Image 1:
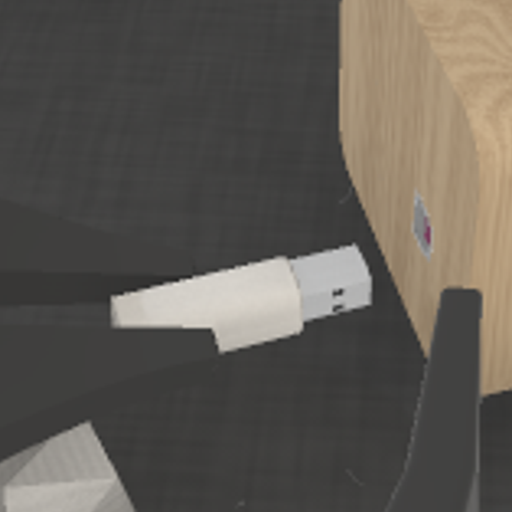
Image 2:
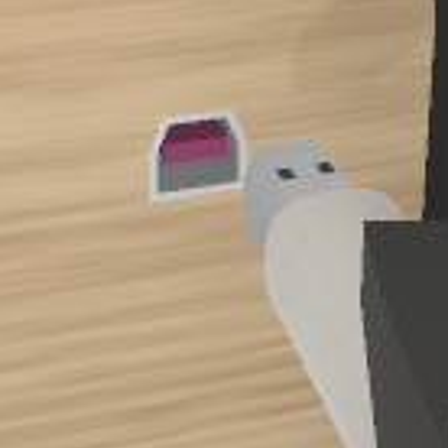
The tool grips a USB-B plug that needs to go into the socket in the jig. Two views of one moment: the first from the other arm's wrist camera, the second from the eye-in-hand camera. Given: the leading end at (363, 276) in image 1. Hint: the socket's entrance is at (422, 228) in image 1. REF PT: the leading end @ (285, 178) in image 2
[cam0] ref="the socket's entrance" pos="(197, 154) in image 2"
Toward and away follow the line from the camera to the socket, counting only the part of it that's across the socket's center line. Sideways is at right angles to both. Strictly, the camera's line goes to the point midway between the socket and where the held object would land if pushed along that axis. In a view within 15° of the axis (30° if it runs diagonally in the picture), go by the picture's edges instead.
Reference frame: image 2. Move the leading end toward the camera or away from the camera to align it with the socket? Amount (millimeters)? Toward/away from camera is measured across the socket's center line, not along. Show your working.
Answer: Image 2: leading end at (285, 178), socket at (197, 154)
Image 1: leading end at (363, 276), socket at (422, 228)
Let g be the gap along the axis, d the offset away from image 2's camera, and s the offset to the right in image 2
s ≈ 6.3 mm
In image 2 it looks 5.3 mm out along the axis: 0.55 g + 0.84 d - 0.04 s = 5.3
In image 1 it looks 11.0 mm out along the axis: 0.97 g + 0.24 d + 0.1 s = 11.0
Solving: g = 10.8 mm, d = -0.5 mm
=> Away, 0.5 mm
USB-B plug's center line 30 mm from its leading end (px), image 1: (184, 320)
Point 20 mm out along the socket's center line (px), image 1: (305, 250)
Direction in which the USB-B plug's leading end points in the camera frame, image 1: [0.92, -0.19, 0.34]
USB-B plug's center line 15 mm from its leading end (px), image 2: (344, 268)
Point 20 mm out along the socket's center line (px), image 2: (254, 276)
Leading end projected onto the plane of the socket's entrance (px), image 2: (251, 120)
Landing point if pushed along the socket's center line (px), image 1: (426, 264)
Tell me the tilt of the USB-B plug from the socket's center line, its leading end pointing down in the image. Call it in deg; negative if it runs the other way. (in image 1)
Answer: -3
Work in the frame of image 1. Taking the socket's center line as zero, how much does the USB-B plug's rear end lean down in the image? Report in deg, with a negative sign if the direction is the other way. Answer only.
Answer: 3
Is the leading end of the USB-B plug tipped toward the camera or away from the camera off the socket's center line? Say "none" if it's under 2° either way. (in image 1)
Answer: Away
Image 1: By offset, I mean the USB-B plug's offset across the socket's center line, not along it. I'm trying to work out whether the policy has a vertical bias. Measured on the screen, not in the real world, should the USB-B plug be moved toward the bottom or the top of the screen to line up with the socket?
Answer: Top
